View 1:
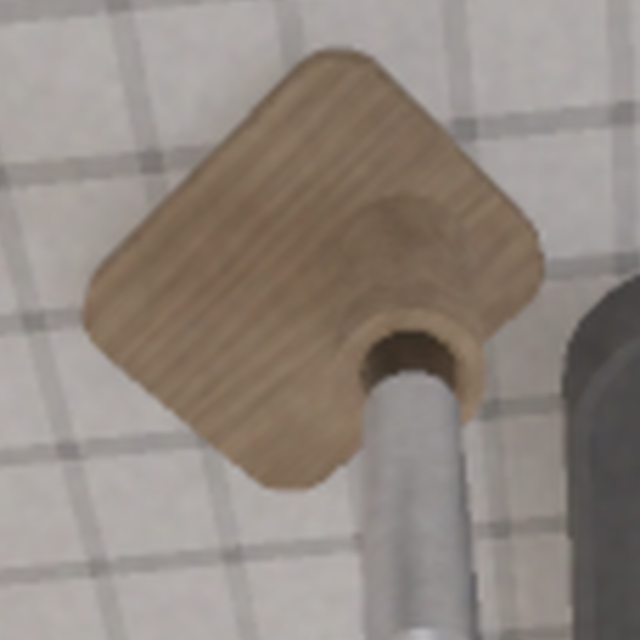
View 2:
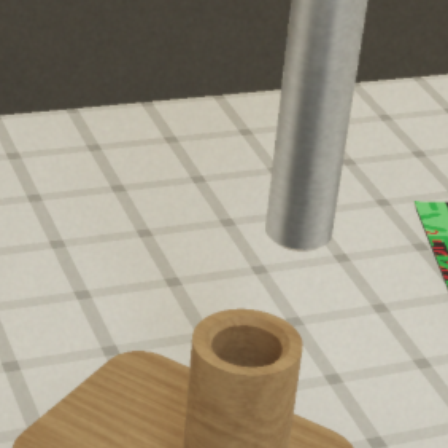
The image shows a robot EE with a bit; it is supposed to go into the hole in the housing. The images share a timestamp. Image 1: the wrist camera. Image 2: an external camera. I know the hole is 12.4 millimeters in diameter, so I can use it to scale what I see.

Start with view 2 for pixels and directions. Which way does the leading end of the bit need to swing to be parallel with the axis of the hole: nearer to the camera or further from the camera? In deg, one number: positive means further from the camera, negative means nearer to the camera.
0
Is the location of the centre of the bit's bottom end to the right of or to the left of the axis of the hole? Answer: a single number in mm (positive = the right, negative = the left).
+6.4
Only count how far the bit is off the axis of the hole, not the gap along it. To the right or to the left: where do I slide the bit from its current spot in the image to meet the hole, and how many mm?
To the left, 6.4 mm
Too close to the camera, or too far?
Too far.
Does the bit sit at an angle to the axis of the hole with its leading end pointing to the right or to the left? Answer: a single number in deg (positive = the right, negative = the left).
0
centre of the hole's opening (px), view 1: (409, 379)
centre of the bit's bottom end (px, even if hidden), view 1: (411, 412)
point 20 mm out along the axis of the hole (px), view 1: (412, 461)
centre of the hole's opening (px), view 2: (247, 341)
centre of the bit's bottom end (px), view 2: (297, 236)
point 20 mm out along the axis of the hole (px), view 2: (258, 243)
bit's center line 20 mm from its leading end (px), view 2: (312, 129)
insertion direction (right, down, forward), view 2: [-0.10, 0.80, 0.59]
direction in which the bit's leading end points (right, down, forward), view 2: [-0.10, 0.80, 0.60]
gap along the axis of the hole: 20.6 mm
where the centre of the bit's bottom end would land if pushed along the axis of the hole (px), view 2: (284, 337)
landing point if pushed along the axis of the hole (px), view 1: (409, 330)
